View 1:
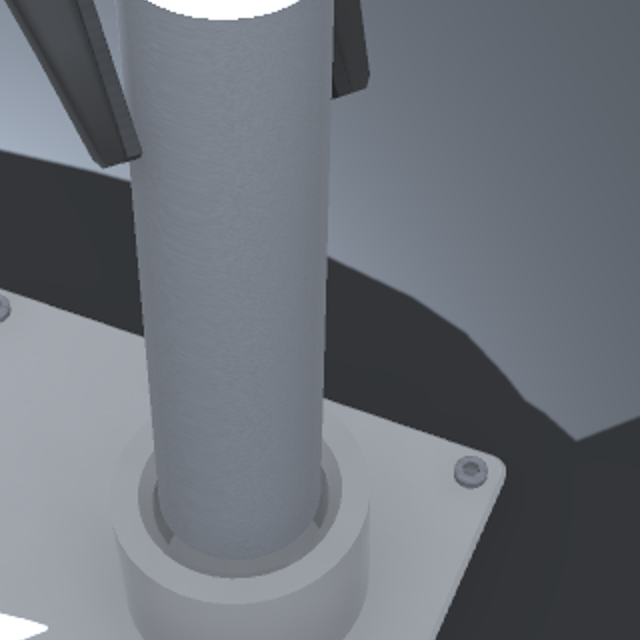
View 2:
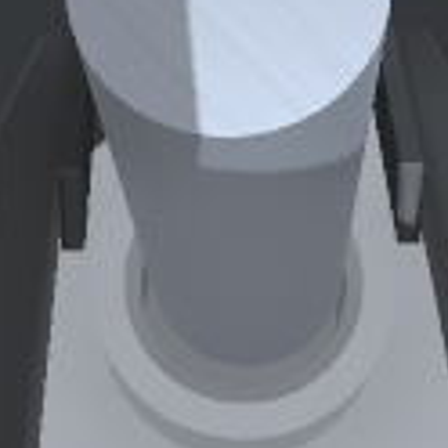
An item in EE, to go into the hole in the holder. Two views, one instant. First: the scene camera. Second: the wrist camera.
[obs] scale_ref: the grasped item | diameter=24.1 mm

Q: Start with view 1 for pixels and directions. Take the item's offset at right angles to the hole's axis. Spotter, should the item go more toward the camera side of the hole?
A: No
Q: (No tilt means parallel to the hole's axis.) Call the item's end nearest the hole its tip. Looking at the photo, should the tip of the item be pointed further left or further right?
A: It should be pointed further right.
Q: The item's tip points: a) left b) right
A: a
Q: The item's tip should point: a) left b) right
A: b
